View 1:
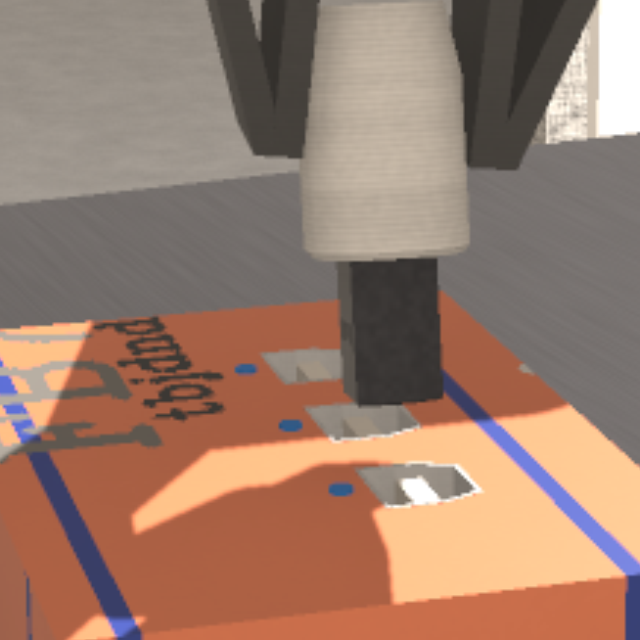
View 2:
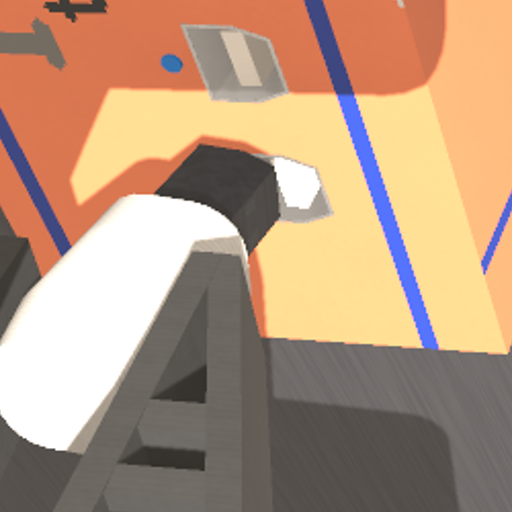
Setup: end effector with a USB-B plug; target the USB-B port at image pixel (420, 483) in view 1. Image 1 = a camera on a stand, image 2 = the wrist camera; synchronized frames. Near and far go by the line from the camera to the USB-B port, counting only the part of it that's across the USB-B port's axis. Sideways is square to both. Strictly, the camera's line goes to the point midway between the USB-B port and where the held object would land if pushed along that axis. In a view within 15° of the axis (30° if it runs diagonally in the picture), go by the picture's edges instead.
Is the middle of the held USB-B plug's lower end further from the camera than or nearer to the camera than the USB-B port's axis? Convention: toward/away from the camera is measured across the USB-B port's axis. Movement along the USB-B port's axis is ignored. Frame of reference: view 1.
Further
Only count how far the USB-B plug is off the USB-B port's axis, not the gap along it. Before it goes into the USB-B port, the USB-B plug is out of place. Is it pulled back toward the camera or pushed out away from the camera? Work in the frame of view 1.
Pushed out
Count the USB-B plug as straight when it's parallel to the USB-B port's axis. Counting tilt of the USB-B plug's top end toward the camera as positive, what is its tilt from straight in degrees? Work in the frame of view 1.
-11°
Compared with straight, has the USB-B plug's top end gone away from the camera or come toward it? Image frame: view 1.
Away
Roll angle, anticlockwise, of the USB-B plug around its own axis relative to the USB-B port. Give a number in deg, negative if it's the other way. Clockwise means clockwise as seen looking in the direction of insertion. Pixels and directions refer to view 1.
-8
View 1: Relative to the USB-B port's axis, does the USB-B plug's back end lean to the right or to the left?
Left
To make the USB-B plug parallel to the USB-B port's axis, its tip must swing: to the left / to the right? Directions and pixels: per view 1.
Left
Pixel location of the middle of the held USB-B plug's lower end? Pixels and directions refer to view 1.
(394, 398)
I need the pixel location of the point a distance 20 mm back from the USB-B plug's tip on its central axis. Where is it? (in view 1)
(381, 155)
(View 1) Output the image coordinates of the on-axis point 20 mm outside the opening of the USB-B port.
(420, 244)
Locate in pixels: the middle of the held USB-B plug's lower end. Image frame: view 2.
(242, 184)
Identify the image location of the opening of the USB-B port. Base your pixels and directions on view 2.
(286, 189)
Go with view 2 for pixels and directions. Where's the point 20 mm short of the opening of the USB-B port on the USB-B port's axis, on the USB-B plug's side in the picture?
(200, 339)
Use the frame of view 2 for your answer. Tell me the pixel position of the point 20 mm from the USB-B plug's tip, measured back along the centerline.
(136, 307)
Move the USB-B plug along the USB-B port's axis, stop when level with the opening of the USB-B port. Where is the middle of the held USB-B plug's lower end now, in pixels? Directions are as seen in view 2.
(265, 146)
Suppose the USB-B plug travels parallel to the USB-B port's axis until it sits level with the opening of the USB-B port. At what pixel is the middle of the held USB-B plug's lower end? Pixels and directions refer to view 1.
(394, 460)
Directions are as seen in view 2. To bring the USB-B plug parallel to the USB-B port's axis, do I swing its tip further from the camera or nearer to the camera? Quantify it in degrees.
9 degrees nearer
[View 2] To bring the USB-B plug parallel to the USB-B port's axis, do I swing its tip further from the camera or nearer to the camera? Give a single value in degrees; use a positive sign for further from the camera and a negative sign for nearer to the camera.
-9
